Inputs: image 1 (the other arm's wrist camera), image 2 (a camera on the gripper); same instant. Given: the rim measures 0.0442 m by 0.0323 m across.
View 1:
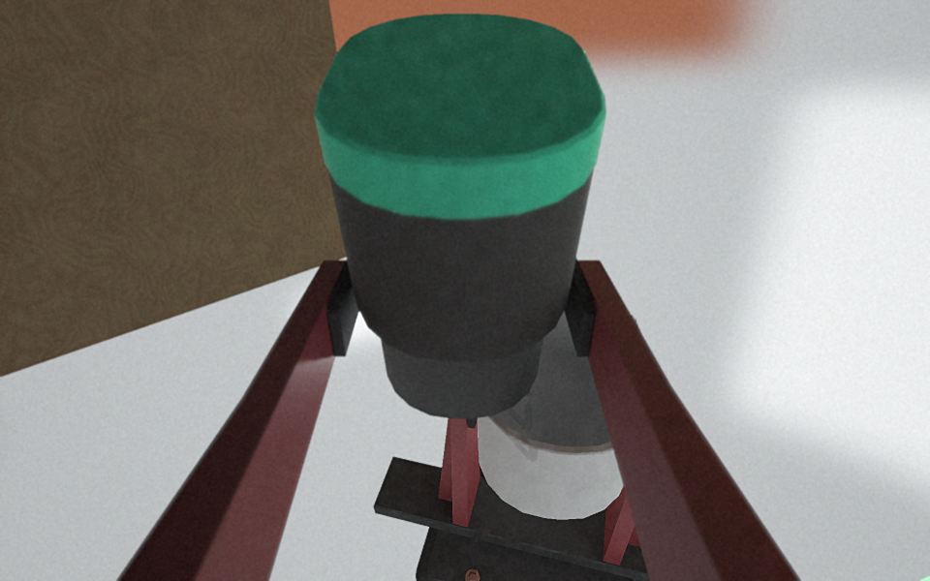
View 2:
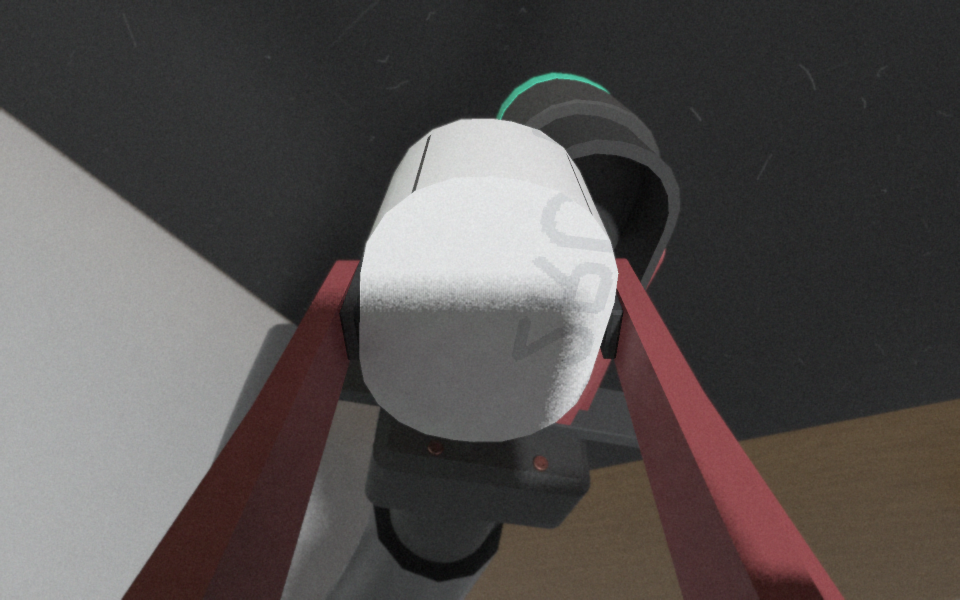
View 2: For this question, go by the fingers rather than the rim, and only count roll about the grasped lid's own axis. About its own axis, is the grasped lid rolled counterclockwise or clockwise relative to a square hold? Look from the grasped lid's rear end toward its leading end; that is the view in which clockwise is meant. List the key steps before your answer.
Across its leading end, its midline runs from (387, 234) to (574, 256)
Square in the fingers, that would run from (388, 246) to (576, 244)
So it's rolled about 8° clockwise
Answer: Clockwise
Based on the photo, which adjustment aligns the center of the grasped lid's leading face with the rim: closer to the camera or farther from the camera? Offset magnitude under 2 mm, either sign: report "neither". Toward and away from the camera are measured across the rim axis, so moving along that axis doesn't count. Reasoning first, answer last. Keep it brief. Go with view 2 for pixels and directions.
Leading end at (482, 245), rim at (588, 245)
Gap along the axis ≈ 5.0 mm
Pushed straight on, it lands at (481, 235)
Its miss has a component of 40.4 px closer to the camera
Scale that way ≈ 4.31 px/mm
Offset = 40.4 / 4.31 = 9.4 mm
Answer: Farther
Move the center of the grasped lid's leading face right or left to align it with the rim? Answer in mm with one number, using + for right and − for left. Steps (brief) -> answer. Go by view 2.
Leading end at (482, 245), rim at (588, 245)
Gap along the axis ≈ 5.0 mm
Pushed straight on, it lands at (481, 235)
Its miss has a component of 100.3 px left
Scale that way ≈ 4.83 px/mm
Offset = 100.3 / 4.83 = 20.8 mm
Answer: 20.8
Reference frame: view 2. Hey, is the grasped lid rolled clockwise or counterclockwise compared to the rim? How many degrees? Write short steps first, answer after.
Across its leading end, its midline runs from (387, 234) to (574, 256)
Matched to the rim, that would run from (388, 224) to (571, 265)
So it's rolled about 6° counterclockwise
Answer: 6° counterclockwise
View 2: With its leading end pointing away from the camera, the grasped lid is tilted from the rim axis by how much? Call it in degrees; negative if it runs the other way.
-1
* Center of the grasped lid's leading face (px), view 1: (562, 354)
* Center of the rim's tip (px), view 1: (462, 331)
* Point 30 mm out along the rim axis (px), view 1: (462, 405)
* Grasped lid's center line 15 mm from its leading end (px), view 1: (556, 394)
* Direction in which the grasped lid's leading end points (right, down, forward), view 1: [-0.03, -0.74, -0.68]
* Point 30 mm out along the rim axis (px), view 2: (626, 326)
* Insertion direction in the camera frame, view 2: [-0.03, -0.52, 0.85]
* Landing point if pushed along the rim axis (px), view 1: (565, 340)
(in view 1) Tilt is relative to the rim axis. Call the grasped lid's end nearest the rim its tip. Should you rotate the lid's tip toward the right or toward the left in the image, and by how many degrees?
Toward the right, 2°
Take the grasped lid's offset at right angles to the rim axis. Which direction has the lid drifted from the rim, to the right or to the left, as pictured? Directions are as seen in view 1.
It has drifted to the right.
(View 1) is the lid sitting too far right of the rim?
yes
